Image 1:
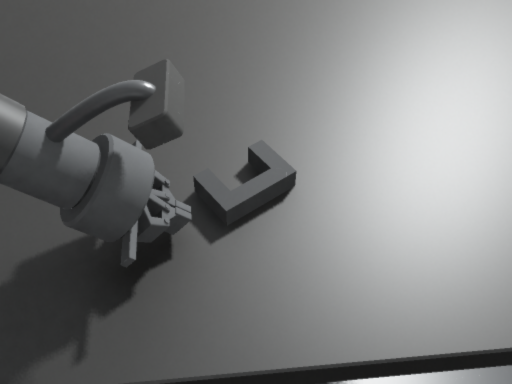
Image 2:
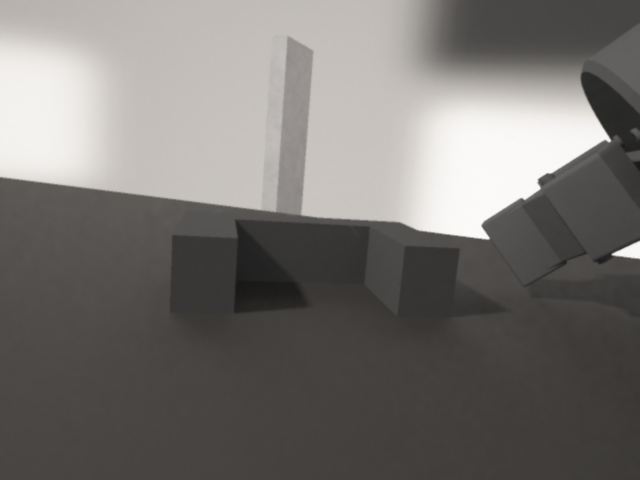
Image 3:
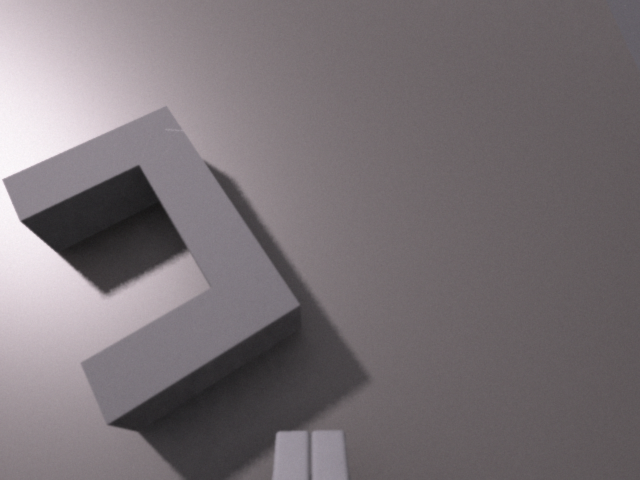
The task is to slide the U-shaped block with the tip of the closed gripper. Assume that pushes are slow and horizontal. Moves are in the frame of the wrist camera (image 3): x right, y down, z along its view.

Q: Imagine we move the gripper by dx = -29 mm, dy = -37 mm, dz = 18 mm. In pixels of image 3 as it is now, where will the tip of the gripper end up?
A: (205, 299)

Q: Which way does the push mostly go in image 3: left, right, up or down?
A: up

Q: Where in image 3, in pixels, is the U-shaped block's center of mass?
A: (170, 245)

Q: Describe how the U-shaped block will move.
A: It slides along with almost no turn.
